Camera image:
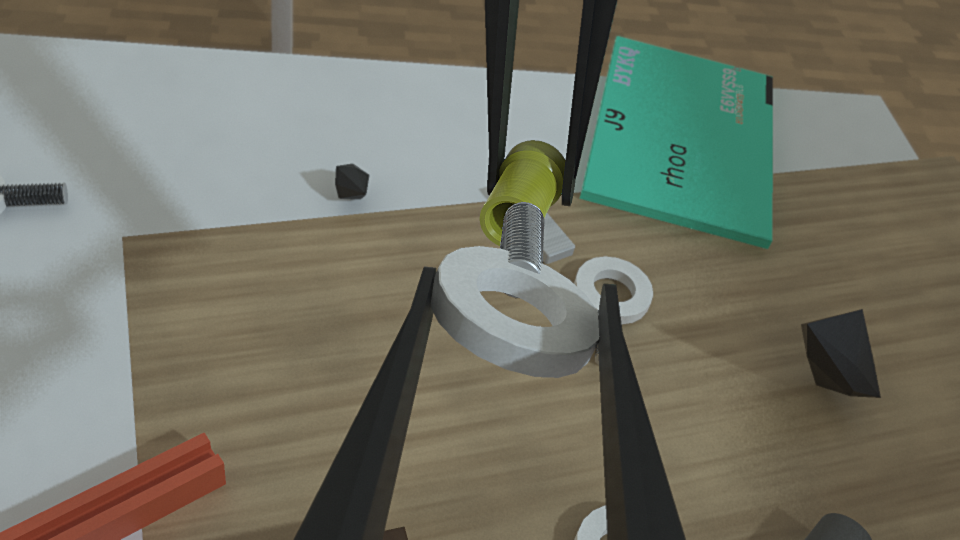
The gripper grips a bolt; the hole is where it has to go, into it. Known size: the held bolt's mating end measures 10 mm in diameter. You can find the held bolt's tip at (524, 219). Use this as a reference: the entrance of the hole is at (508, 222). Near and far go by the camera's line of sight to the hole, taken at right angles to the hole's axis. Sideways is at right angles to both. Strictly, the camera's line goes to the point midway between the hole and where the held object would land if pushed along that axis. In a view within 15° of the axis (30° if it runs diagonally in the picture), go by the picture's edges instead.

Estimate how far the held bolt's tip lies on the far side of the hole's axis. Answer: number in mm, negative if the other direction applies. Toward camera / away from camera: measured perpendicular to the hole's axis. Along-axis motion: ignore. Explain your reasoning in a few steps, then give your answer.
Tip at (524, 219), hole at (508, 222)
Gap along the axis ≈ 8.1 mm
Pushed straight in, it lands at (531, 204)
Its miss has a component of 27.4 px towards the camera
Scale that way ≈ 3.36 px/mm
Offset = 27.4 / 3.36 = 8.2 mm
Answer: -8.2
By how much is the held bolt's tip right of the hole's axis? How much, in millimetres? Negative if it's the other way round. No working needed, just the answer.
+3.0
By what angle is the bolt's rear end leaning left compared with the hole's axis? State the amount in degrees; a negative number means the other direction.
-9
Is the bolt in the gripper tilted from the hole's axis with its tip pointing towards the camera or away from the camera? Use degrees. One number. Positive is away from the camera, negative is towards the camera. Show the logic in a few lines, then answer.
Tip at (524, 219)
50 mm back along its center line: (514, 330)
If it were straight, that would be at (463, 340)
The difference has a component of 28.5 px towards the camera
At about 3.9 px/mm, that's 28.5 / 3.9 = 7.3 mm
Its rear end leans asin(7.3 / 50) = 8° that way, so its tip points away from the camera
Answer: +8
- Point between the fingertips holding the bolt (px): (518, 290)
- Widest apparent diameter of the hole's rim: 42 px
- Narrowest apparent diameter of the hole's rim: 35 px
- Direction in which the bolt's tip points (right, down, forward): [0.08, -0.48, 0.87]
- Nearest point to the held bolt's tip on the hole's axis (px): (500, 238)
